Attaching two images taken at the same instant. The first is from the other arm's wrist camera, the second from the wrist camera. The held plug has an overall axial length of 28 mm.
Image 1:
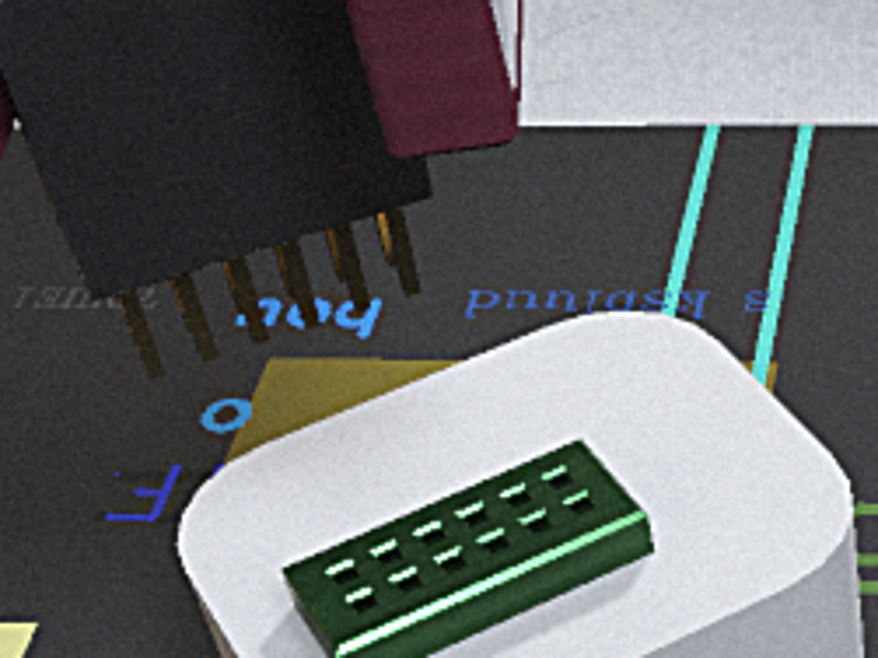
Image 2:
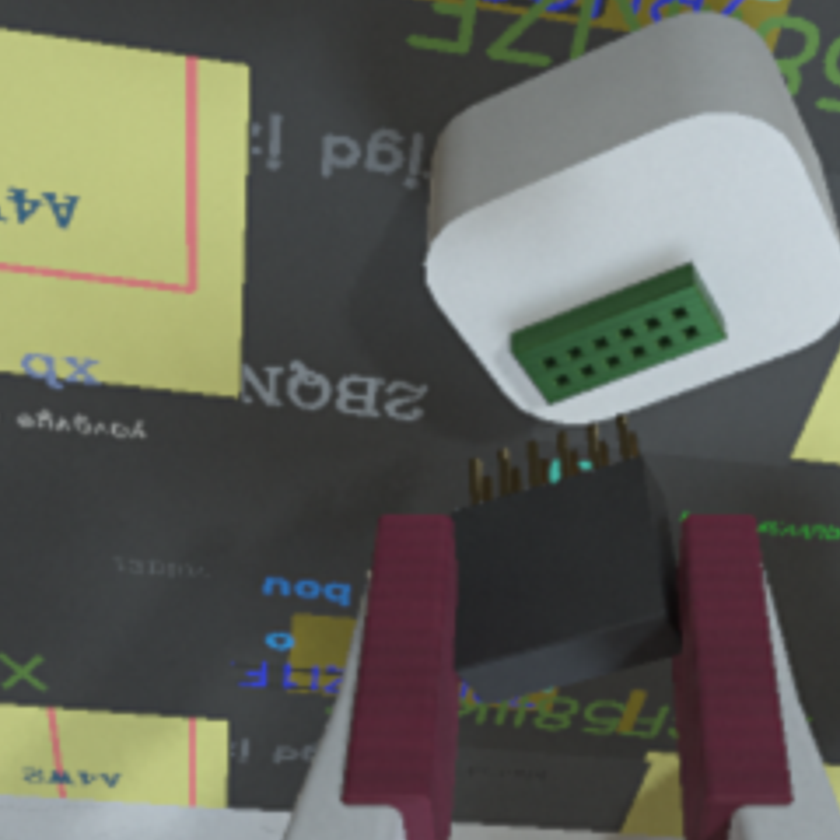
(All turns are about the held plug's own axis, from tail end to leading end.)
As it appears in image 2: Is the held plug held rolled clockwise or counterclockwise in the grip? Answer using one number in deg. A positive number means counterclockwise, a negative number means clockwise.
+21
